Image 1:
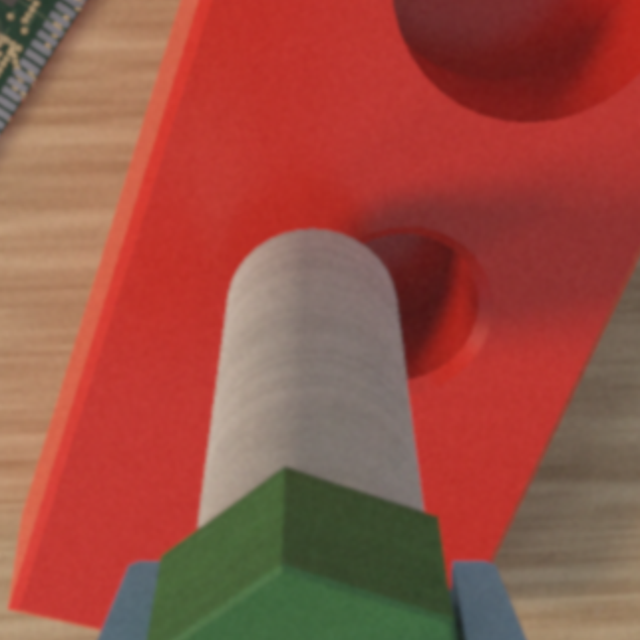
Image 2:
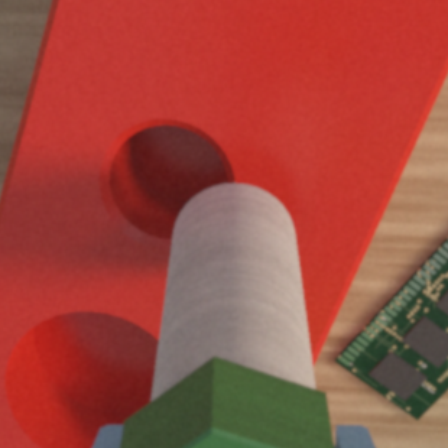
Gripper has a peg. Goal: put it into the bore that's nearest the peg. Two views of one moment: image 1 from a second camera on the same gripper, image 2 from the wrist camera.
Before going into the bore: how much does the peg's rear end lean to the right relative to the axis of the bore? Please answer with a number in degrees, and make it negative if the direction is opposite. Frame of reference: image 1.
-5.1
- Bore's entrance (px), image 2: (167, 186)
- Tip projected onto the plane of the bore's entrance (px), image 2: (239, 219)
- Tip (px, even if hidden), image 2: (234, 238)
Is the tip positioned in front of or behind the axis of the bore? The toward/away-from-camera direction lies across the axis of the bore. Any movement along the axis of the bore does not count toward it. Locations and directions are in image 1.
In front
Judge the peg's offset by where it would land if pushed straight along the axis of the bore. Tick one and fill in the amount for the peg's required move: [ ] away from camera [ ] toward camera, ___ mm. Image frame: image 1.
Away from camera, 12 mm
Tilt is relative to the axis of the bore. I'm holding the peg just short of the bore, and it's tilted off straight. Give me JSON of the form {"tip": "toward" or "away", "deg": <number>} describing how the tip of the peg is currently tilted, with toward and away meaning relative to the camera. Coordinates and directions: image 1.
{"tip": "away", "deg": 2.0}
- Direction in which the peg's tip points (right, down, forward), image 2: [0.00, -0.47, 0.88]
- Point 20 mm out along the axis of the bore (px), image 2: (152, 217)
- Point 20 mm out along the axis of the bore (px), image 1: (420, 363)
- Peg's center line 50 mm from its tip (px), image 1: (312, 451)
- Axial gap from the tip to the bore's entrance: 12 mm
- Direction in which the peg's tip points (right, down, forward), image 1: [0.00, -0.47, 0.88]
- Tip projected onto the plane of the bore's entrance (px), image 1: (305, 277)
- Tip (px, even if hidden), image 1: (312, 305)
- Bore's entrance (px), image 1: (401, 313)
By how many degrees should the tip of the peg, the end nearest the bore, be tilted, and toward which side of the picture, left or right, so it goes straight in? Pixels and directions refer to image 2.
5.4° to the right
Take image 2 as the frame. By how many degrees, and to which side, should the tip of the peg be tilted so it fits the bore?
5.4° to the right
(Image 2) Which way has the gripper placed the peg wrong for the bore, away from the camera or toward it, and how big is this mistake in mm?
Away from the camera, 2 mm.
